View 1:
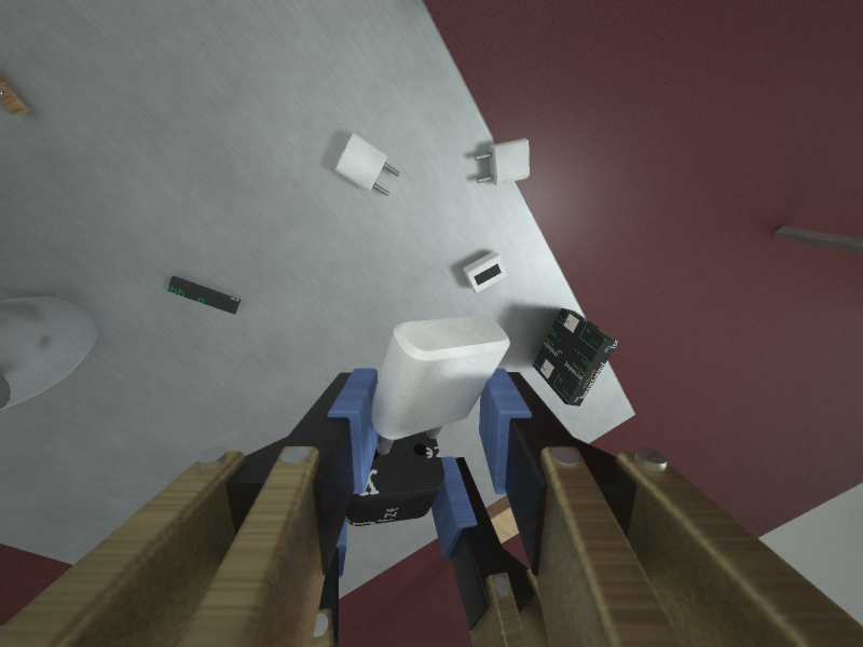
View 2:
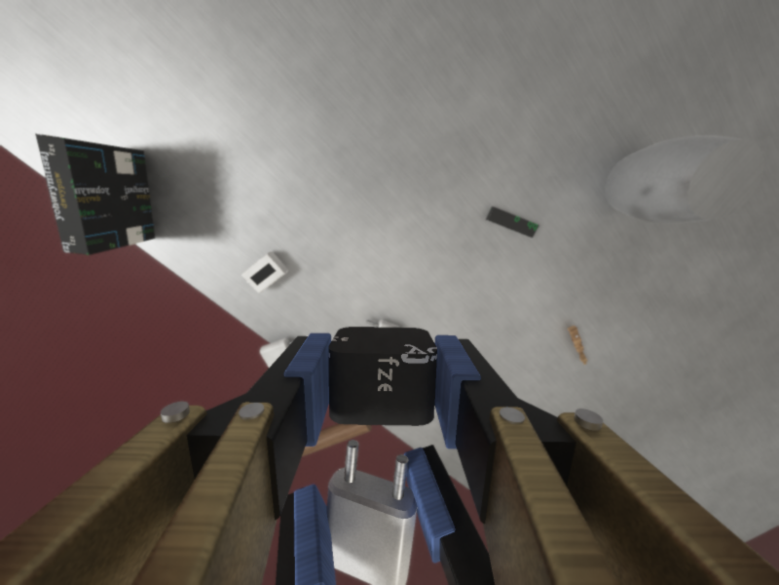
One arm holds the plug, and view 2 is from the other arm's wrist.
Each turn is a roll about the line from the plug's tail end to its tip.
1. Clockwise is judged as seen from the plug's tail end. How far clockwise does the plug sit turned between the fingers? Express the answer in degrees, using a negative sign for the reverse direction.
-29.2

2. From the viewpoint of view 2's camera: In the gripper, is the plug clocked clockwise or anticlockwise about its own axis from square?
clockwise
